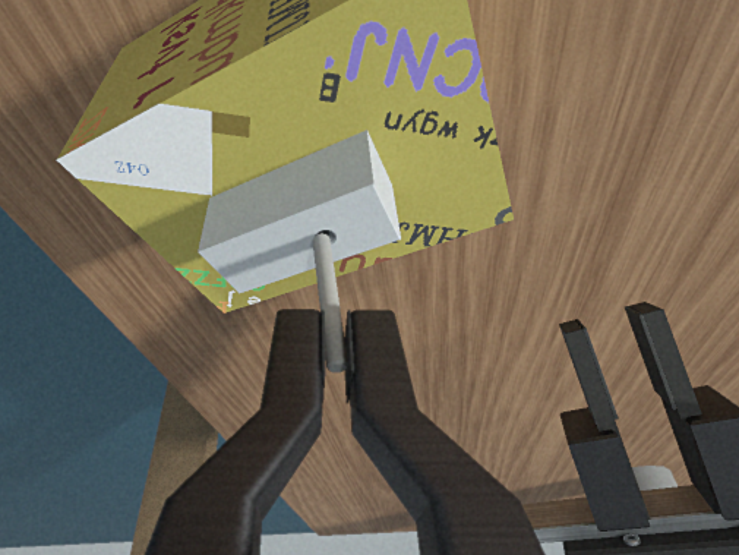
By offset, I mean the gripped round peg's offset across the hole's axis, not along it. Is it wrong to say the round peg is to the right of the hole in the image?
Yes

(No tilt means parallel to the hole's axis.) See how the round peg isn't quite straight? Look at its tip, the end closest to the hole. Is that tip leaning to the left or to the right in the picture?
Left

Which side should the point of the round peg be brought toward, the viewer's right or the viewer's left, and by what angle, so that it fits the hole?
The viewer's right, 5°
